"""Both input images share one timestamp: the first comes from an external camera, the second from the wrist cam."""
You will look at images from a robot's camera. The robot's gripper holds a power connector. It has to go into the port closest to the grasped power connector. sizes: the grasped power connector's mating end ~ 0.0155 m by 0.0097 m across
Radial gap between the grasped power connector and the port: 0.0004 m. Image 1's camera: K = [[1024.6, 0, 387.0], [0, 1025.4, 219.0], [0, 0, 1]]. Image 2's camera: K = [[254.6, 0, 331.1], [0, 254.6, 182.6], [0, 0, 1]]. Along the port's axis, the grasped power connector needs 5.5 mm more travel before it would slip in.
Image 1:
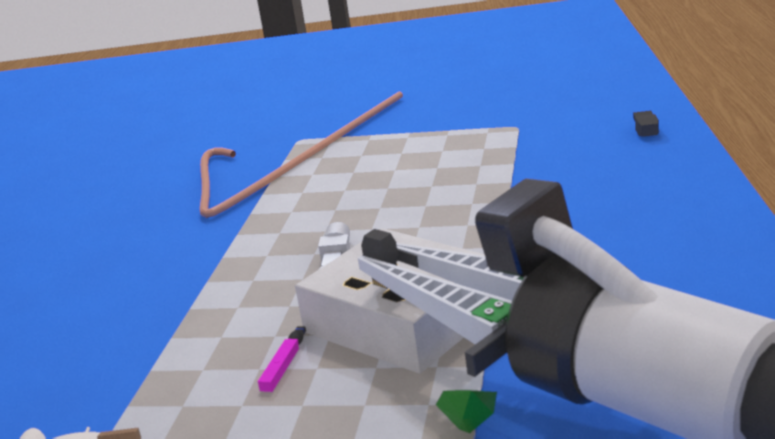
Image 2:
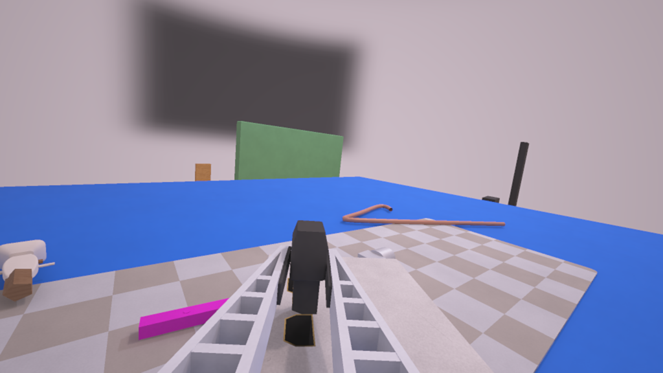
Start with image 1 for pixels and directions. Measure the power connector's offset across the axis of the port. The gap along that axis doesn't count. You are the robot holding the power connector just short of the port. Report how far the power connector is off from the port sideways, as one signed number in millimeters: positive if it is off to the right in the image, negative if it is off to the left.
-5 mm

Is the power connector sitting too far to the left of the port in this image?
Yes

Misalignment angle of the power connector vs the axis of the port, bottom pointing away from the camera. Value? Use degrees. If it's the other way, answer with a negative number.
0.0

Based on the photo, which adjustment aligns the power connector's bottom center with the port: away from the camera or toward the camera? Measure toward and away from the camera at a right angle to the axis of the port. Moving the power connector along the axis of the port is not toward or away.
toward
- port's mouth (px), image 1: [395, 295]
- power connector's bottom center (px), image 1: [384, 283]
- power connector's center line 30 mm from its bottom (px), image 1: [377, 238]
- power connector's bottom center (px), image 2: [303, 302]
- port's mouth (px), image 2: [299, 329]
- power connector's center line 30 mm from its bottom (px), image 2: [310, 233]
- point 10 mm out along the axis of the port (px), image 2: [301, 305]
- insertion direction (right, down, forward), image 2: [-0.10, 0.98, 0.14]
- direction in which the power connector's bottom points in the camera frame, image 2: [-0.10, 0.98, 0.14]
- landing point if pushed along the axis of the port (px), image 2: [302, 314]
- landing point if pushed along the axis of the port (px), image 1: [385, 291]

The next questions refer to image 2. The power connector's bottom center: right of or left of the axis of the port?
right

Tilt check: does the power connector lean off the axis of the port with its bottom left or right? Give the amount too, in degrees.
0.0 deg
